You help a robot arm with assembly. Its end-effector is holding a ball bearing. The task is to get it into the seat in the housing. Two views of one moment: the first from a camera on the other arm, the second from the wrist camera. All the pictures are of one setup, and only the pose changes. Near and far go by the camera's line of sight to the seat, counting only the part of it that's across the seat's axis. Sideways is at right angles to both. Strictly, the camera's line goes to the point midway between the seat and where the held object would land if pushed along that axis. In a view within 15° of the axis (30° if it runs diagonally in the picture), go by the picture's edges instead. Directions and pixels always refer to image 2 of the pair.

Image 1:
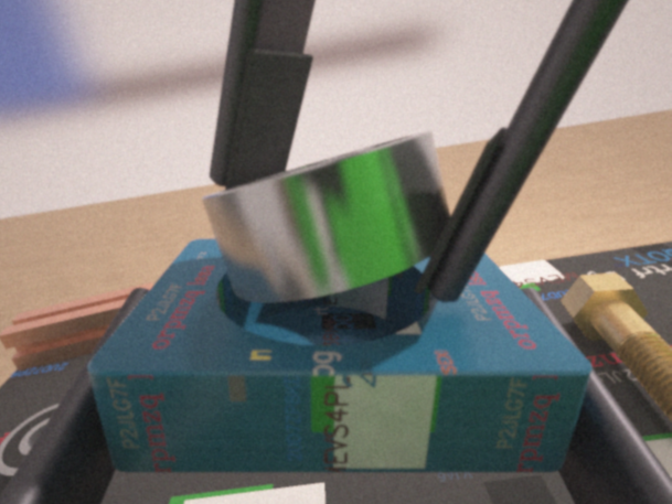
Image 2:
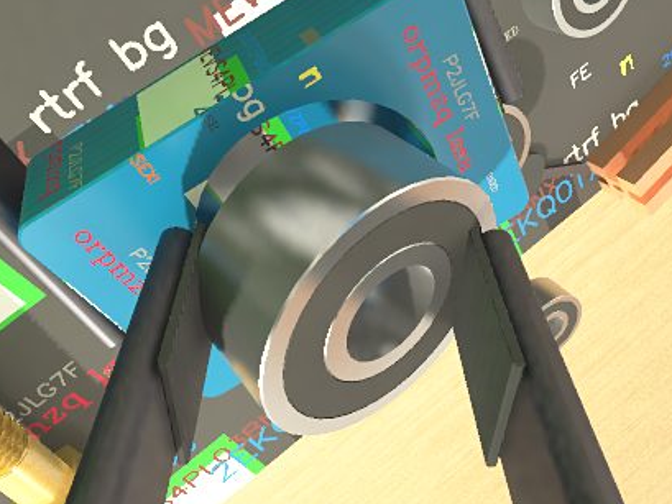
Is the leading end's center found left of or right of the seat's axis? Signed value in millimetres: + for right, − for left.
-3.4
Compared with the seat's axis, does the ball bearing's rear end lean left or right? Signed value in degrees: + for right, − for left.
17
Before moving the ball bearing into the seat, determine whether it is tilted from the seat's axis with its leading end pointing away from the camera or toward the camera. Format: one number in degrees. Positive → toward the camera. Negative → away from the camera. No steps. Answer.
8
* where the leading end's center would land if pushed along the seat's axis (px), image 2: (303, 220)
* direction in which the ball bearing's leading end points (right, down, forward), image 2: [-0.59, -0.46, 0.67]

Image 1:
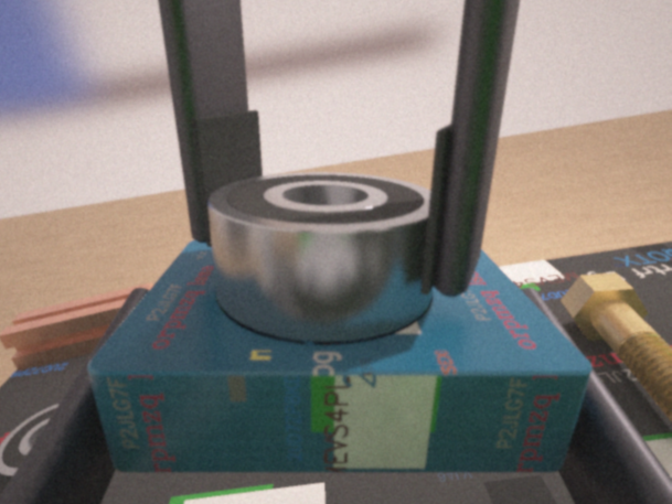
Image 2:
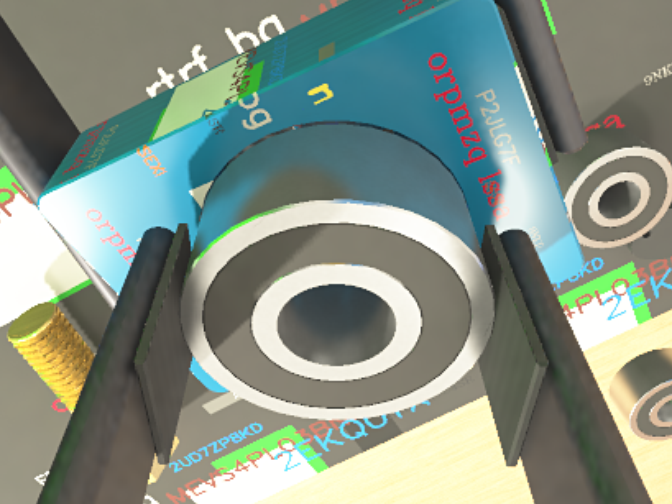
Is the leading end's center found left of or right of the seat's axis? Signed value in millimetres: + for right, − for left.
0.1
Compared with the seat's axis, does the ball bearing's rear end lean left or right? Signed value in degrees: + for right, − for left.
0
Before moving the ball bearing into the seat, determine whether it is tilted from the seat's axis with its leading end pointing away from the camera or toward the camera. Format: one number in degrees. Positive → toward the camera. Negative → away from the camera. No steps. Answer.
1
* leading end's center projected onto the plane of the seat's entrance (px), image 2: (334, 238)
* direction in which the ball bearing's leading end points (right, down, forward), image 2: [0.01, -0.57, 0.82]

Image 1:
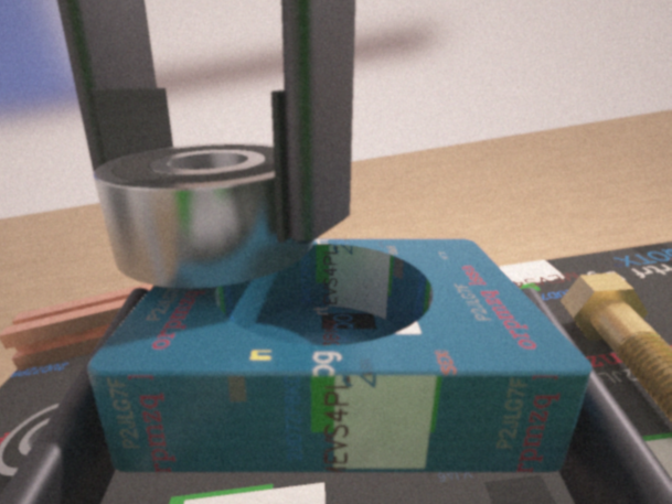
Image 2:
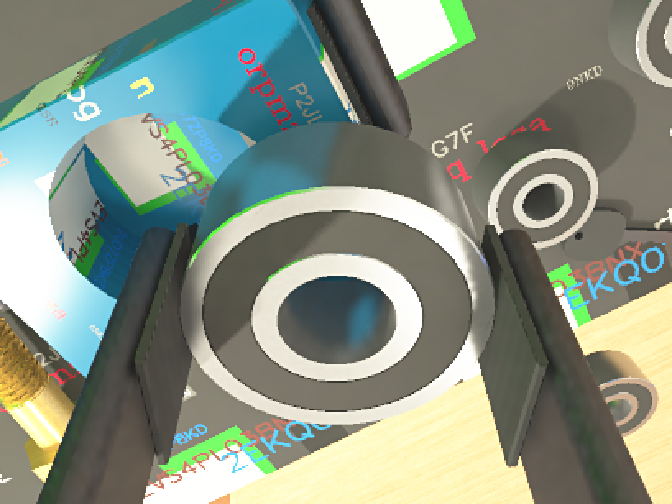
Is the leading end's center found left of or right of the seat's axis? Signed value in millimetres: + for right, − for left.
26.0
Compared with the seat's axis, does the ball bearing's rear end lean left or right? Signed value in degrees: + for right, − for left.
0
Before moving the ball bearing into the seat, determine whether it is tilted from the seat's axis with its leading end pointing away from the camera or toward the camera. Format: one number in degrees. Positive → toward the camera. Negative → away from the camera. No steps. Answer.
-2
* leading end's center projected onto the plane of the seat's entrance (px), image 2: (333, 223)
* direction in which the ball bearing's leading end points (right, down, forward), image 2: [0.01, -0.51, 0.86]

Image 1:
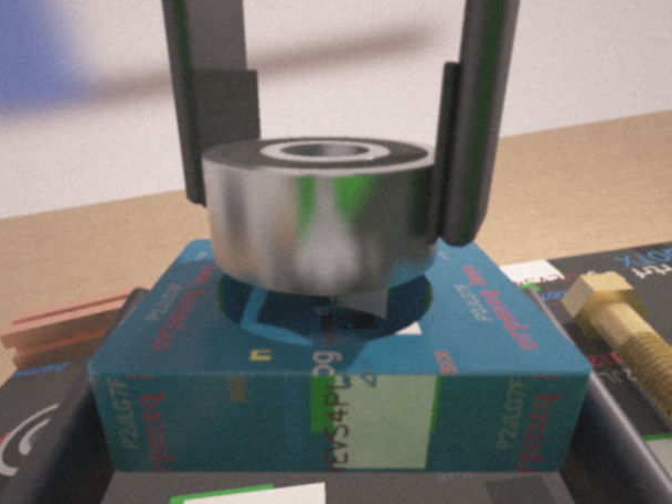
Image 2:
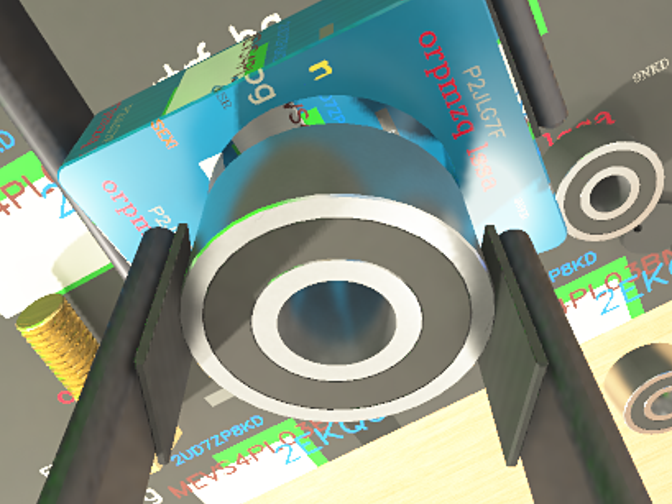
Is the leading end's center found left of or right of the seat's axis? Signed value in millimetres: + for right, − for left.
0.0
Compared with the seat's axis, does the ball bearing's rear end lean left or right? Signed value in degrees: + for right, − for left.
0
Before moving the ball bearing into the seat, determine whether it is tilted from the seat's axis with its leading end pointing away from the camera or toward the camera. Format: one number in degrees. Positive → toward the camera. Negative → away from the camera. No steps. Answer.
0
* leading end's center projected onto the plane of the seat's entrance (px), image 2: (333, 209)
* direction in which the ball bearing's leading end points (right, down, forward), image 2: [0.01, -0.54, 0.84]

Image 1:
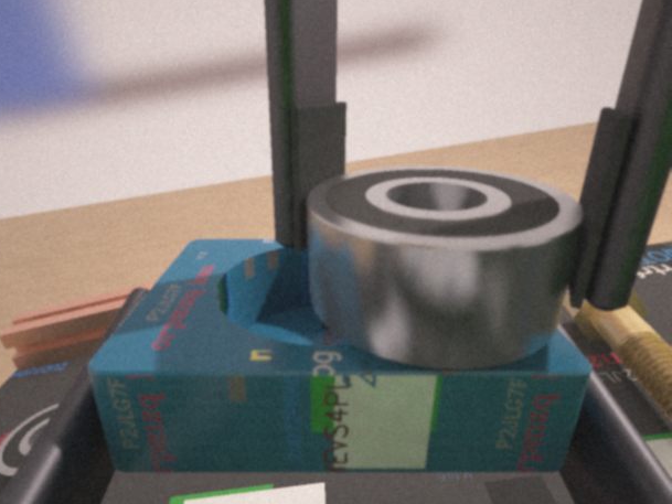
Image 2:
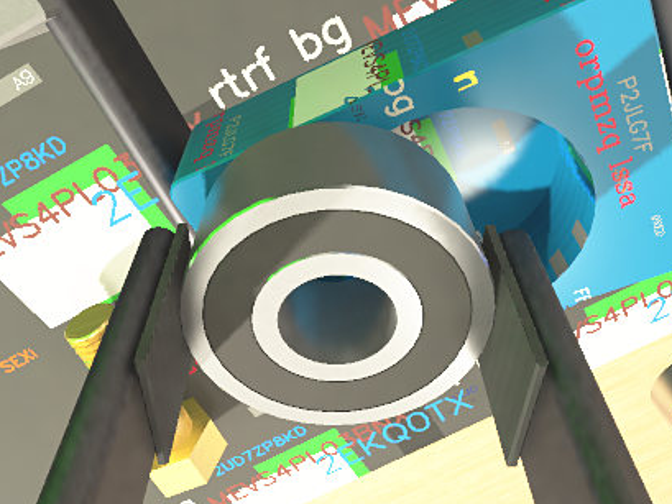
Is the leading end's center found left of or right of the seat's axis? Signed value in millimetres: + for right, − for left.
-20.7
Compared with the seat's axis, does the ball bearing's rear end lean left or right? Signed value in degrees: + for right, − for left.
1
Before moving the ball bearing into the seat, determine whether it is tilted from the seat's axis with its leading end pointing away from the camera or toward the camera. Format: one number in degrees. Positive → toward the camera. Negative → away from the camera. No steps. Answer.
-3
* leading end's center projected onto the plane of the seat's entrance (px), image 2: (333, 232)
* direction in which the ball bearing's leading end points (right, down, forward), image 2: [0.00, -0.50, 0.86]
